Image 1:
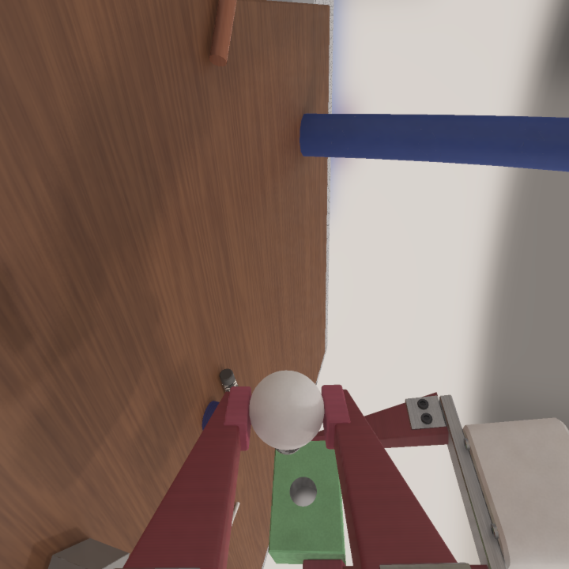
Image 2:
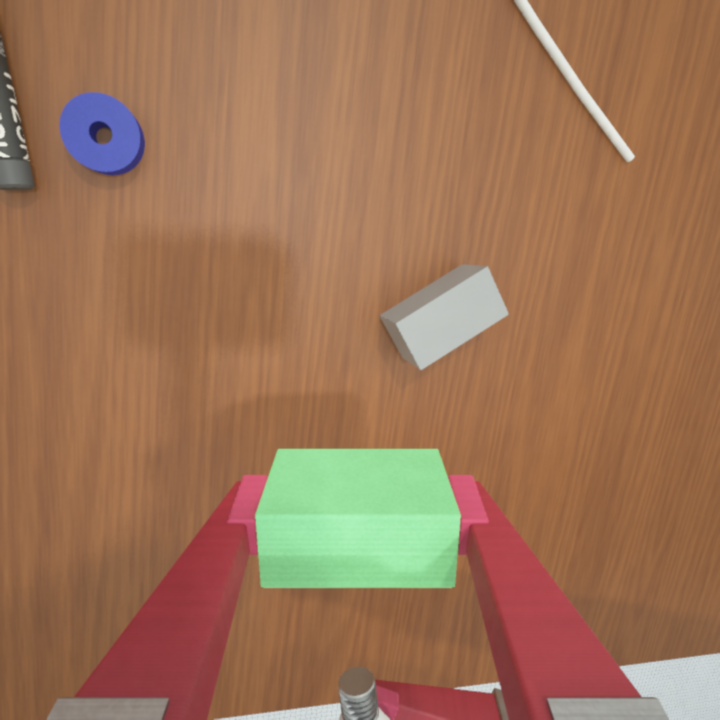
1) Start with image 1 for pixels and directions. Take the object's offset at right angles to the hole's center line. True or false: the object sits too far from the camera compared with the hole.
True
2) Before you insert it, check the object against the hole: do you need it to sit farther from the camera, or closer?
Closer
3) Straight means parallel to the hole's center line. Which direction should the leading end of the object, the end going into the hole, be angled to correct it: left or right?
right
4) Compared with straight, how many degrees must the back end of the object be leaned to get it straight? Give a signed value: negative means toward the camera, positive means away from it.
+8°
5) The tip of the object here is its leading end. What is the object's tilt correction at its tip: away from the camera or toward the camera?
The tip needs 8° toward the camera.
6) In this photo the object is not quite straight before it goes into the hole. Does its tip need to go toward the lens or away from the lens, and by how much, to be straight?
Toward the lens, 8°
